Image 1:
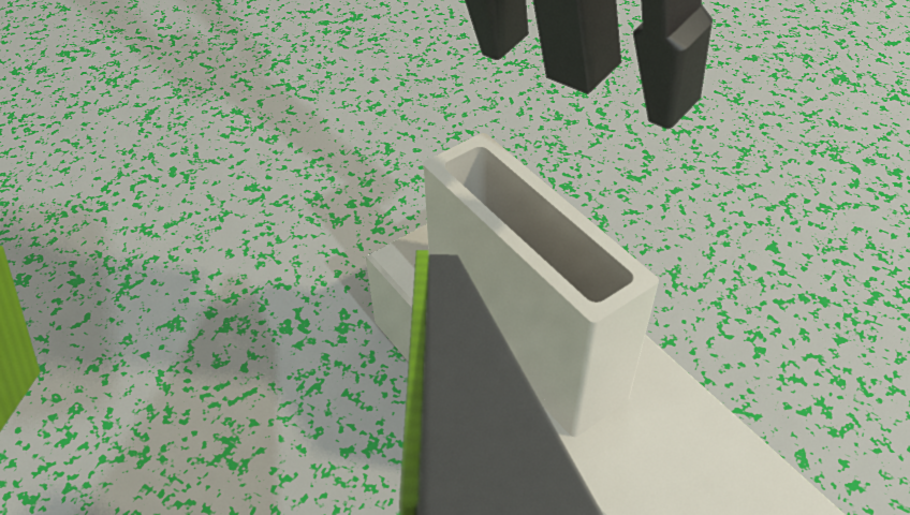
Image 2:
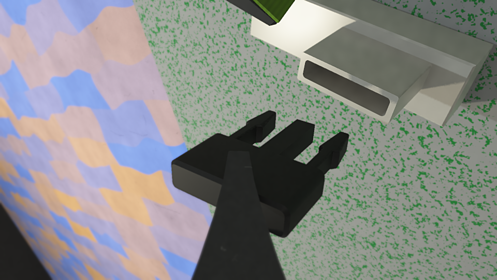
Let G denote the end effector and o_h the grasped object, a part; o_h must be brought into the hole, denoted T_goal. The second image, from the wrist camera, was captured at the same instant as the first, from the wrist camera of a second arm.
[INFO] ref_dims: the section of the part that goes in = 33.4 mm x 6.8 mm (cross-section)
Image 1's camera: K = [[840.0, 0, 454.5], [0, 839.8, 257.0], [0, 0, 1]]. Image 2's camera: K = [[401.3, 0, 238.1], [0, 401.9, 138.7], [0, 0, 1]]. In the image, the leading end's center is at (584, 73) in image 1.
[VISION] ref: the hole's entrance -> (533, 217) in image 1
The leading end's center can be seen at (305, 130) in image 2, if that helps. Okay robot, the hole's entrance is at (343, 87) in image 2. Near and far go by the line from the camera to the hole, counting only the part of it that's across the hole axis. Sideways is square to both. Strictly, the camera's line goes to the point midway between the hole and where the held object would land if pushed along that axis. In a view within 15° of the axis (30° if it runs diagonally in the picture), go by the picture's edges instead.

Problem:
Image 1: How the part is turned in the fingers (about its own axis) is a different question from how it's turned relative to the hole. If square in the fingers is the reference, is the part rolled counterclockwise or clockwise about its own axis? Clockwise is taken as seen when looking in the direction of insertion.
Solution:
Counterclockwise

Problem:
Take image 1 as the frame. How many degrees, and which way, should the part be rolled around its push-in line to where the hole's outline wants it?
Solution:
10° clockwise.

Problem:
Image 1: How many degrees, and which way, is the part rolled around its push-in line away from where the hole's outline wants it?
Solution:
10° counterclockwise.

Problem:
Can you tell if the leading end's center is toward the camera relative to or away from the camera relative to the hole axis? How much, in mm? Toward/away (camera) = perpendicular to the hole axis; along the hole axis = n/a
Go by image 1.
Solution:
Away, 4.7 mm

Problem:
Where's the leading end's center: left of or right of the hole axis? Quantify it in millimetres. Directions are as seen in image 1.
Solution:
Right, 4.9 mm

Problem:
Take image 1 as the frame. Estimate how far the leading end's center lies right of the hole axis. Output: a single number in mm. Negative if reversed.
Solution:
4.9

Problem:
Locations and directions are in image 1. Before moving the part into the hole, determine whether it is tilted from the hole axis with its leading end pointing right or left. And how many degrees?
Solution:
Right, 11°

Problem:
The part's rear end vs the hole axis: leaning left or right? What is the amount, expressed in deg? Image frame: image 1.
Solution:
Left, 11°

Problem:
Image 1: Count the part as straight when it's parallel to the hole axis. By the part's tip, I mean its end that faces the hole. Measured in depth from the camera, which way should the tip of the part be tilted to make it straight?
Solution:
Toward the camera
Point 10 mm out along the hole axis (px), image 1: (536, 165)
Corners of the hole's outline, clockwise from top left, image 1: (440, 164), (481, 144), (638, 278), (594, 306)
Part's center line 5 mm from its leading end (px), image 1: (579, 41)
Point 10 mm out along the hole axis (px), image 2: (328, 99)
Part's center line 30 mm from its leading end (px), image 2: (258, 169)
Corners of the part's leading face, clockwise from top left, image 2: (268, 109), (349, 134), (346, 152), (267, 126)
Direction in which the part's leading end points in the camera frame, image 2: [0.57, -0.39, 0.72]
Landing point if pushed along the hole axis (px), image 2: (338, 102)
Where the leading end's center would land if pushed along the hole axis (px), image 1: (569, 198)

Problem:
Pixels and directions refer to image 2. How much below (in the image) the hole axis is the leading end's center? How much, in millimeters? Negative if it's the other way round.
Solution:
3.1

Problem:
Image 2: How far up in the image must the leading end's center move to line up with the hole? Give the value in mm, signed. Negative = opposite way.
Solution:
3.1
